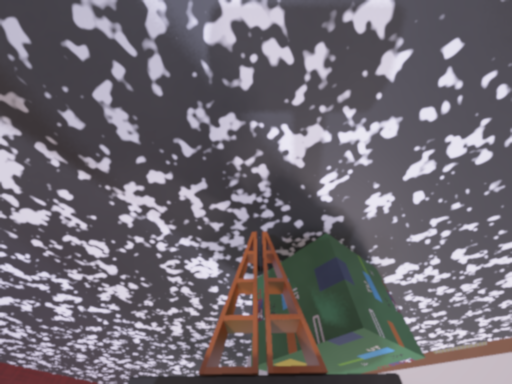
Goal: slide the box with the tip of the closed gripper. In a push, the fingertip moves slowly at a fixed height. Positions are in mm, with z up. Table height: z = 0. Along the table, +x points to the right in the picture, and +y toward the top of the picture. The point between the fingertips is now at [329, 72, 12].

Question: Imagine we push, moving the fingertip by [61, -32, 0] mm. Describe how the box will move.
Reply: It slides, and turns clockwise by about 40° (seen from above).
